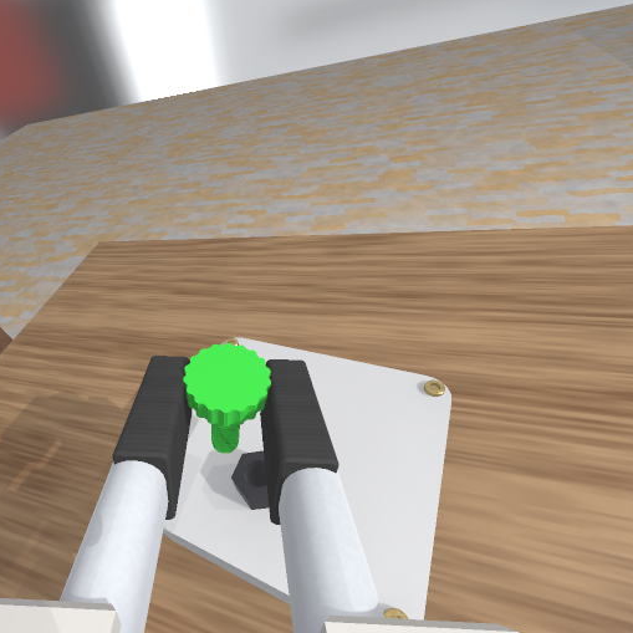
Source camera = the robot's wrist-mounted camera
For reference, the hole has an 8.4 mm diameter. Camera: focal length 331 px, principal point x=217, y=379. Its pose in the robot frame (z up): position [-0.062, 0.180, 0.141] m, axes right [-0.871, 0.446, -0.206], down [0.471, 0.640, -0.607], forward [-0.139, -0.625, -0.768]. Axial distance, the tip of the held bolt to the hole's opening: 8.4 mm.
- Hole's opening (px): x=258, y=473
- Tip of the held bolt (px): x=225, y=441
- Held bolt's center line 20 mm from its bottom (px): x=226, y=404
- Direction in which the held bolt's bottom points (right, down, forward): [0.00, 0.61, 0.79]
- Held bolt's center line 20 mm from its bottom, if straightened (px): x=209, y=404
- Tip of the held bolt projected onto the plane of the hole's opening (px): x=230, y=454
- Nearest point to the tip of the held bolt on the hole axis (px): x=254, y=461
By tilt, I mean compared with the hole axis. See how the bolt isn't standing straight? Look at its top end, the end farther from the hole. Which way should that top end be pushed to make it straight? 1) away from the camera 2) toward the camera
1
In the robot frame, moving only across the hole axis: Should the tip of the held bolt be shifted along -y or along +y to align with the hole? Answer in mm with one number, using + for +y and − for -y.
10.0
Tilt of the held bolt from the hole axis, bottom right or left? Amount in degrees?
11° left
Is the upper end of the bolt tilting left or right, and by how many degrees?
Right, 11 degrees
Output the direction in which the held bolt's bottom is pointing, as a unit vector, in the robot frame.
[0.17, -0.11, -0.98]
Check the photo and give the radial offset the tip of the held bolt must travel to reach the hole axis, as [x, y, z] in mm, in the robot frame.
[-4.2, 10.0, 0.0]
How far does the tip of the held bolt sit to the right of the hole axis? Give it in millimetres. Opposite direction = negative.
-6.1
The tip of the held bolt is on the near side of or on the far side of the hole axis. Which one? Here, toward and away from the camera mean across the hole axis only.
Far side
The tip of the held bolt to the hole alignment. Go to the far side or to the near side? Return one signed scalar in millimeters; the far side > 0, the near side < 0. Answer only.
-8.9
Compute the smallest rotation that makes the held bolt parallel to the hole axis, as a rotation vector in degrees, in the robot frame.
[6, 10, 0]
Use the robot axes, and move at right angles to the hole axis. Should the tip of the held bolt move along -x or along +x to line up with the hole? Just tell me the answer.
-x
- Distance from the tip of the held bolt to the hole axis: 10.8 mm
